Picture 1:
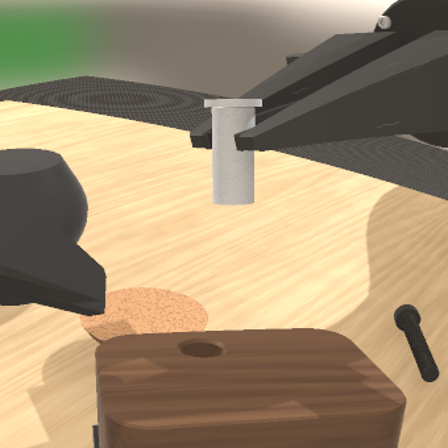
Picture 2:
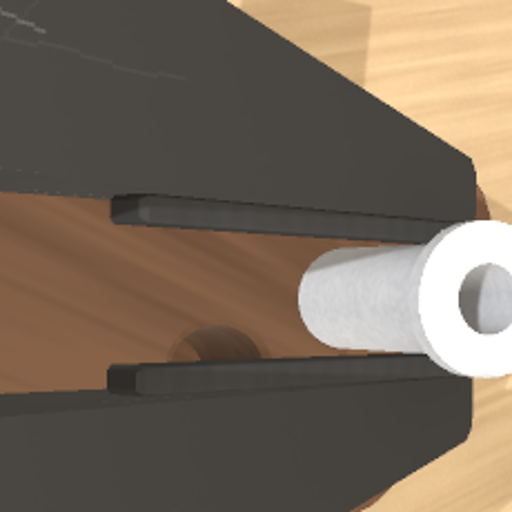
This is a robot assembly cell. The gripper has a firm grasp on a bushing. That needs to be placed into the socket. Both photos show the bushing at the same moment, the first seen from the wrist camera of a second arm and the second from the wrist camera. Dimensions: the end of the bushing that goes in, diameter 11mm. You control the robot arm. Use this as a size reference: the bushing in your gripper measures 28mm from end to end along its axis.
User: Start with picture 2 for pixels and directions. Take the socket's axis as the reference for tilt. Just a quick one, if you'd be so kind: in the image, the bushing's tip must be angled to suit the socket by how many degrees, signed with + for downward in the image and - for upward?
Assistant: +4°
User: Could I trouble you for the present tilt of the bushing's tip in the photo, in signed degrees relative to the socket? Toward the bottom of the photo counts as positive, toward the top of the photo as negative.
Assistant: -4°
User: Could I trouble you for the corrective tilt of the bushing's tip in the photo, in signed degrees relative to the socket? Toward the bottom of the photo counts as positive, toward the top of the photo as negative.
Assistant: +4°
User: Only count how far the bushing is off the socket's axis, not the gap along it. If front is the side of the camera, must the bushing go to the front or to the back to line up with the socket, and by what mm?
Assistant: To the back, 2.3 mm.
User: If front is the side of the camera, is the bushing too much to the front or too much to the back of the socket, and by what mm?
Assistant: Too much to the front, 2.3 mm.
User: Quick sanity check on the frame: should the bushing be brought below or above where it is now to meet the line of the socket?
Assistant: Below
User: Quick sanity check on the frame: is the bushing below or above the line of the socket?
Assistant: Above
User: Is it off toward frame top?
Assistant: Yes
